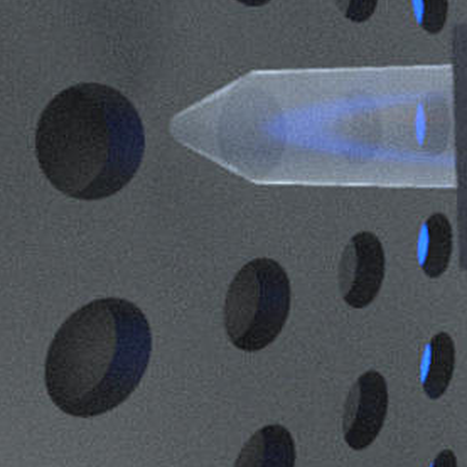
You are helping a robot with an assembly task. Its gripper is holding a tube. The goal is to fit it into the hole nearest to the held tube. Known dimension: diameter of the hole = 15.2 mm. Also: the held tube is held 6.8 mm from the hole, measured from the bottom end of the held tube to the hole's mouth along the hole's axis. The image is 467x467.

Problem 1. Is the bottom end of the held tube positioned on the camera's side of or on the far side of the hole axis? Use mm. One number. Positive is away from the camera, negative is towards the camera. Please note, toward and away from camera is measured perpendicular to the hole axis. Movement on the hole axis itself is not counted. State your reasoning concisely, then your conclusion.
Leading end at [179, 127], hole at [93, 141]
Gap along the axis ≈ 6.8 mm
Pushed straight in, it lands at [144, 127]
Its miss has a component of 50.3 px away from the camera
Scale that way ≈ 6.72 px/mm
Offset = 50.3 / 6.72 = 7.5 mm
Answer: 7.5
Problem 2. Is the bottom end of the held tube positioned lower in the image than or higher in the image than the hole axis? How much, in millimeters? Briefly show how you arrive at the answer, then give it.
Leading end at [179, 127], hole at [93, 141]
Gap along the axis ≈ 6.8 mm
Pushed straight in, it lands at [144, 127]
Its miss has a component of 13.6 px up in the image
Scale that way ≈ 7.48 px/mm
Offset = 13.6 / 7.48 = 1.8 mm
Answer: Higher, 1.8 mm
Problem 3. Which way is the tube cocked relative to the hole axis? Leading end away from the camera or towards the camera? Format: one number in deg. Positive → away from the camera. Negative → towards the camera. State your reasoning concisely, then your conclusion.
If it were straight, the tube would be seen about 41° from end-on
It's seen about 48° from end-on
Its back end leans 48 - 41 = 7° away from the camera, so its leading end points towards the camera
Answer: -7
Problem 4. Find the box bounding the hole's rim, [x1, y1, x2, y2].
[35, 82, 144, 200]
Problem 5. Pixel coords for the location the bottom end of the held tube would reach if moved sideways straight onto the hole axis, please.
[130, 141]
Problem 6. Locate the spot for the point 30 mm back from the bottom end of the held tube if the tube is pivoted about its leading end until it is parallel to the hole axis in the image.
[363, 126]
